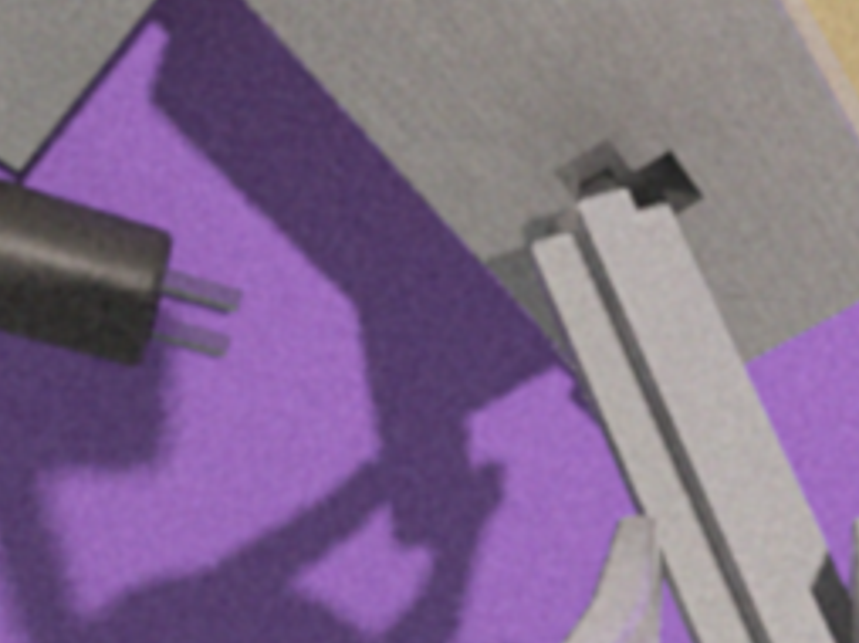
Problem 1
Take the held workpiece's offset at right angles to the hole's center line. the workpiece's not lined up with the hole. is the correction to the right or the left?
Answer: to the right
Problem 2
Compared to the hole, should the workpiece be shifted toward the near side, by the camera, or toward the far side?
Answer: Toward the far side, 5.5 mm.
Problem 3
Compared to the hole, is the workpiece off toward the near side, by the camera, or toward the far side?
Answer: Toward the near side, 5.5 mm.
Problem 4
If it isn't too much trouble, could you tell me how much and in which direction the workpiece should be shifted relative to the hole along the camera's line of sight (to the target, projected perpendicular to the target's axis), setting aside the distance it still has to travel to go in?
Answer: 5.5 mm away from the camera
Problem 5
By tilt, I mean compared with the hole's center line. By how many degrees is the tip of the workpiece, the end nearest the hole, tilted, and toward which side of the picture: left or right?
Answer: 17° to the left
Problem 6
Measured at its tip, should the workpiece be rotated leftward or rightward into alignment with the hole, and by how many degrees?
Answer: Rightward, 17°
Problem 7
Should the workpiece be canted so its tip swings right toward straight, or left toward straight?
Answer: Right
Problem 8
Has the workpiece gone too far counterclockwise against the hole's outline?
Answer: No
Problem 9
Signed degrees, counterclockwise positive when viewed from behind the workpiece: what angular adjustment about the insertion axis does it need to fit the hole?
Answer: +31
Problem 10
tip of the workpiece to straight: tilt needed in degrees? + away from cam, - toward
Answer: +27°
